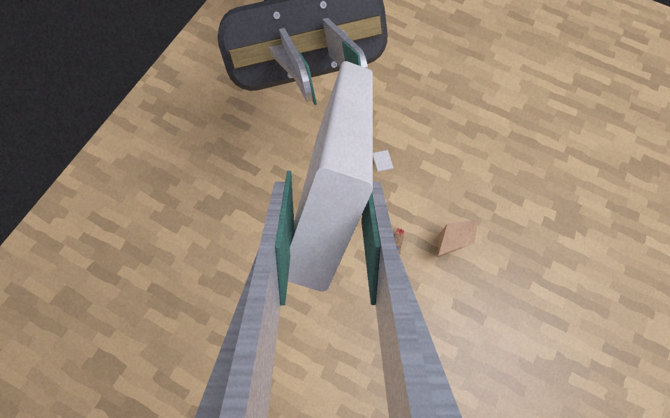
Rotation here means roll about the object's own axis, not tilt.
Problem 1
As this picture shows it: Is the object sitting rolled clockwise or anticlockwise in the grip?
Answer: clockwise
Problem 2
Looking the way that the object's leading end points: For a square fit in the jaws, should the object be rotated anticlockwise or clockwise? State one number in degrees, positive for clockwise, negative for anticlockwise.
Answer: -18
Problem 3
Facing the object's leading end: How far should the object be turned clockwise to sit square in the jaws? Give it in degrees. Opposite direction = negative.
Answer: 18
